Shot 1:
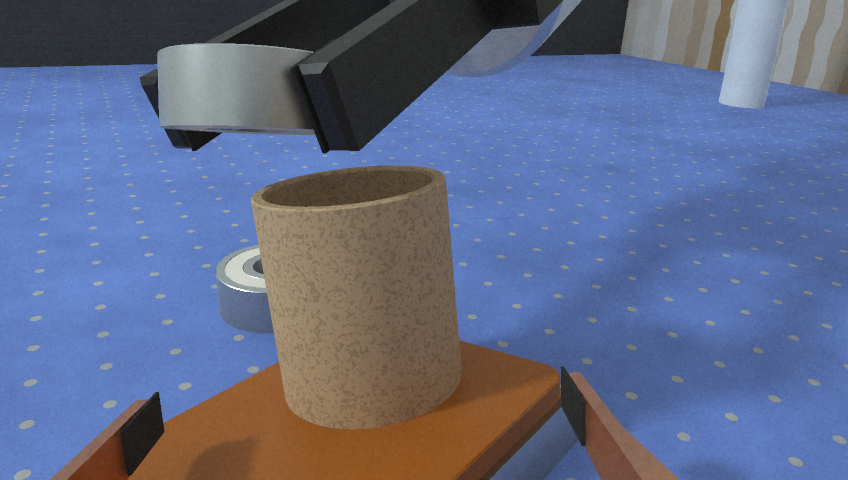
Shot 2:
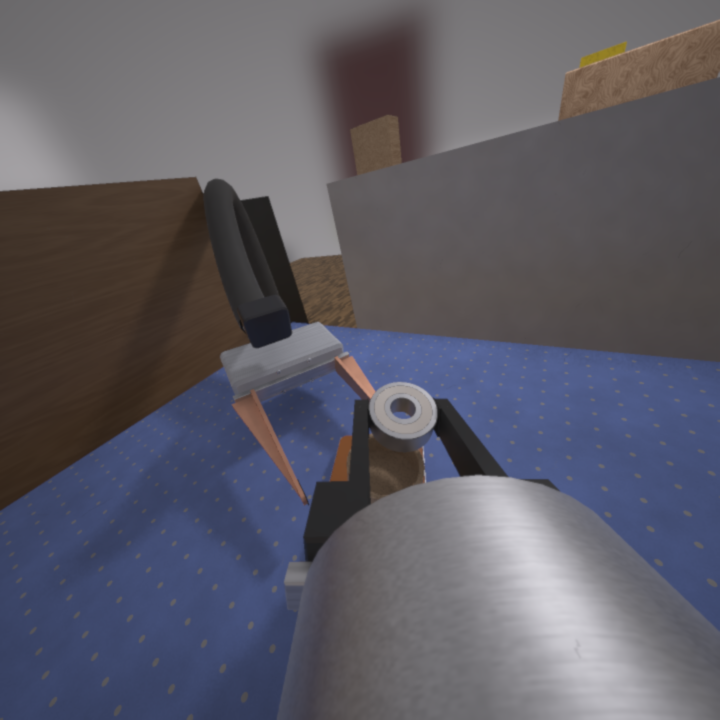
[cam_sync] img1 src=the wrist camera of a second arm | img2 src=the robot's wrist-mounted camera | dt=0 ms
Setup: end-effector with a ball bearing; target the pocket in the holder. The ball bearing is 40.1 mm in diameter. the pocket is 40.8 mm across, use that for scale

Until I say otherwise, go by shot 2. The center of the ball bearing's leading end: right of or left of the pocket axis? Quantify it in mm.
Right, 7.6 mm
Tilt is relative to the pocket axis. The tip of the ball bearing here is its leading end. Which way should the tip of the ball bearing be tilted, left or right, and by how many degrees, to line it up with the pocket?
Right, 2 degrees
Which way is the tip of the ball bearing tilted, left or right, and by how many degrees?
Left, 2 degrees
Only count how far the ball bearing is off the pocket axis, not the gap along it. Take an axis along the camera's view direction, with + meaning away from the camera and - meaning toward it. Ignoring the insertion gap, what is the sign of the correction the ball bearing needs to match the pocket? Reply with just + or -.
-
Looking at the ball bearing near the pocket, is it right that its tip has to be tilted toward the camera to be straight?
Yes
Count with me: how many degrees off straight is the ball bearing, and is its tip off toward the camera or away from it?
12 degrees, away from the camera.
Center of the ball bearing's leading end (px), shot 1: (256, 130)
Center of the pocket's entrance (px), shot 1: (349, 184)
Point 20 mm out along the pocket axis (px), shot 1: (338, 101)
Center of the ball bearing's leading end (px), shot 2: (400, 421)
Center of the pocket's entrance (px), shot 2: (385, 461)
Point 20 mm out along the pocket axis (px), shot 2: (386, 439)
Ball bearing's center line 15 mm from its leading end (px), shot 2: (402, 408)
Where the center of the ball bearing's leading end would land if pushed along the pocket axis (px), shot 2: (399, 438)
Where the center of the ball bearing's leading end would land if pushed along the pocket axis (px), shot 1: (267, 199)
